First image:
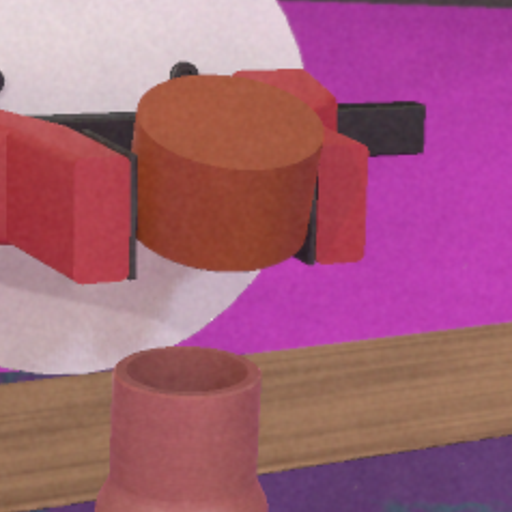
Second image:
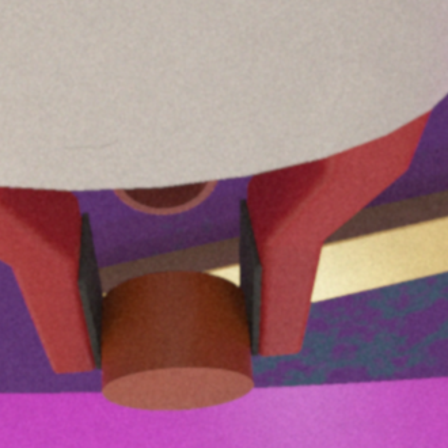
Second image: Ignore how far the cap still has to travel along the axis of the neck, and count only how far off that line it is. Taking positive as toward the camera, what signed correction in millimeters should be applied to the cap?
+9.1 mm
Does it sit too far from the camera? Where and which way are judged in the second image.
Yes.
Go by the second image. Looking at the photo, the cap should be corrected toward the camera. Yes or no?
Yes
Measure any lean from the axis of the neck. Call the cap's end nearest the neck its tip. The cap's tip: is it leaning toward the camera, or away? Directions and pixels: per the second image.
toward
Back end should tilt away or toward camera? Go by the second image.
toward
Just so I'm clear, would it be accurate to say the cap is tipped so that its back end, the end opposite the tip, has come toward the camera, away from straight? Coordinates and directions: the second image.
No
